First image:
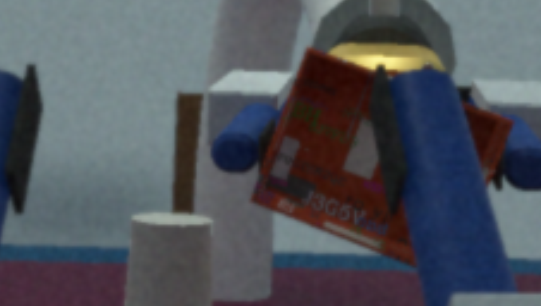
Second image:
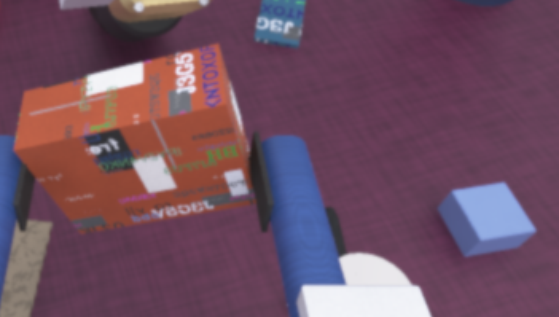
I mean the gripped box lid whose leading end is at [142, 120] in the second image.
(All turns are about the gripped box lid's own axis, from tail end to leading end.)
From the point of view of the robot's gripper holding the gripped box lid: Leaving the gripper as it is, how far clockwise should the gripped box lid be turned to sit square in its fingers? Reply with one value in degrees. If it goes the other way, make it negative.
18.2
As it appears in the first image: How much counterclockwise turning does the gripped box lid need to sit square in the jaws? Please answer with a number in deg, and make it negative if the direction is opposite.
18.2
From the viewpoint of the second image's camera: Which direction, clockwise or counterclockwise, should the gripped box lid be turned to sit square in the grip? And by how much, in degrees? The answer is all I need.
Clockwise, 18.2°
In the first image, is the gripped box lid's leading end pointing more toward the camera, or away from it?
Toward
